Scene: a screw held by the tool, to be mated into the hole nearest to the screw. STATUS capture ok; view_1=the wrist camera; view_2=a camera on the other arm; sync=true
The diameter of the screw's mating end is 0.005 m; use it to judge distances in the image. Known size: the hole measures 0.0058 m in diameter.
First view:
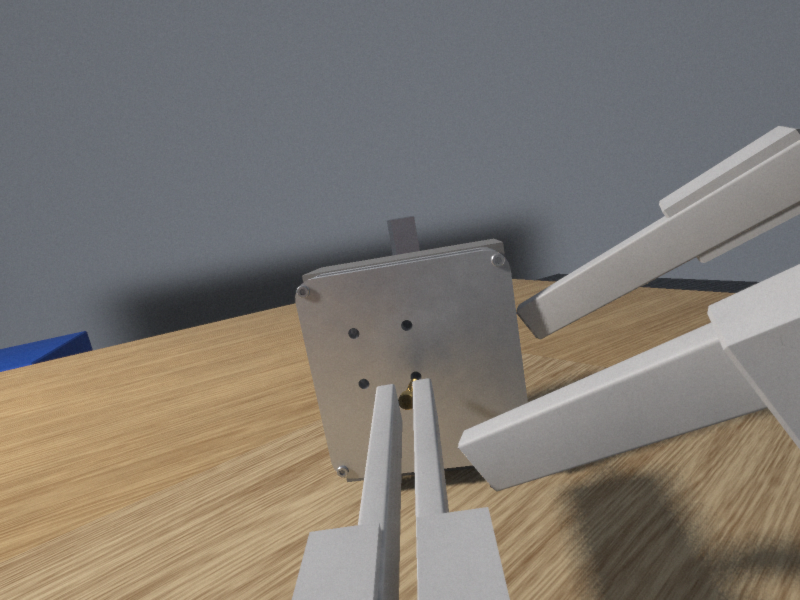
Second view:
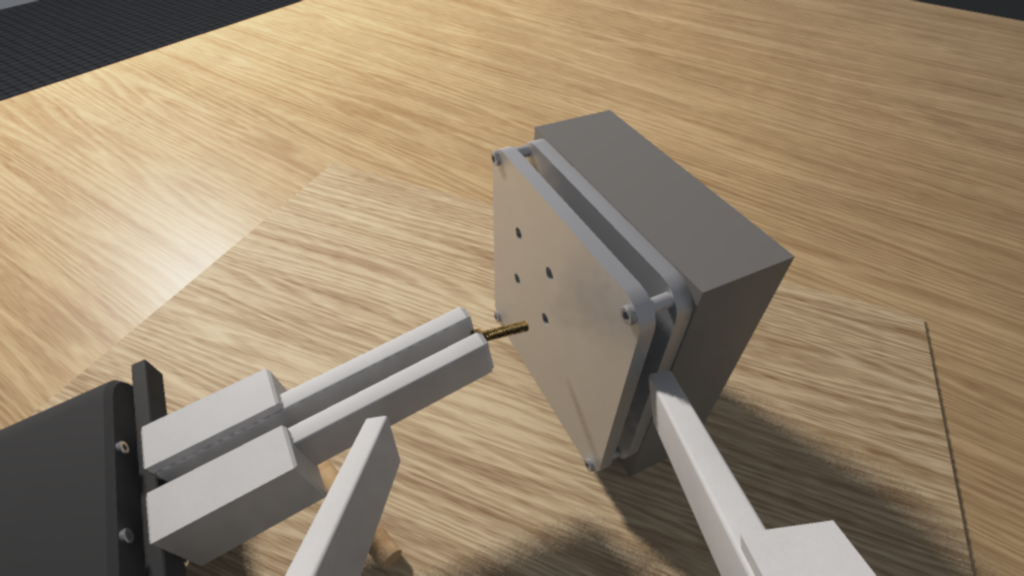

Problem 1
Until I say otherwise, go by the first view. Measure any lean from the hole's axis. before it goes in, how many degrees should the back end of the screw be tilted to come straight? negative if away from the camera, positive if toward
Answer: -2°
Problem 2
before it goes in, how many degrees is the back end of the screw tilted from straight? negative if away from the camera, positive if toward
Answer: +2°
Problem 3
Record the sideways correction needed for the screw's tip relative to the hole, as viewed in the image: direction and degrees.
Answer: Left, 5°
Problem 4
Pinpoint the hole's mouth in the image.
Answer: [415, 376]
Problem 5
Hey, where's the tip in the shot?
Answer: [414, 383]
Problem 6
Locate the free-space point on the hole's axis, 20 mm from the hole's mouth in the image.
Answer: [413, 392]
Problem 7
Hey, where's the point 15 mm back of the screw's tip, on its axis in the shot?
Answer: [410, 394]
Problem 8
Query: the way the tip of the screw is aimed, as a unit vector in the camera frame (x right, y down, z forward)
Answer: [0.16, -0.14, 0.98]
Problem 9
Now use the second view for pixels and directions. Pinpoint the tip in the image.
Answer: [527, 325]
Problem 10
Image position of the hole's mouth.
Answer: [545, 319]
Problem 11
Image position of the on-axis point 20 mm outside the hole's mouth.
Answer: [503, 334]
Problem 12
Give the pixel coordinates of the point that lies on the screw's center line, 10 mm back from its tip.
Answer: [505, 331]
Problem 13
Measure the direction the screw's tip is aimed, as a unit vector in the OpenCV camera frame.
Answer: [0.92, -0.21, 0.32]
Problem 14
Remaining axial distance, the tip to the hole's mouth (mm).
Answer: 9 mm
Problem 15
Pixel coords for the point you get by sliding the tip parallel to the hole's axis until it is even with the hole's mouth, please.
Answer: [545, 319]
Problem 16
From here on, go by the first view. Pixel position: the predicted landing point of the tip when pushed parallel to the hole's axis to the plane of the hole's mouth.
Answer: [415, 376]
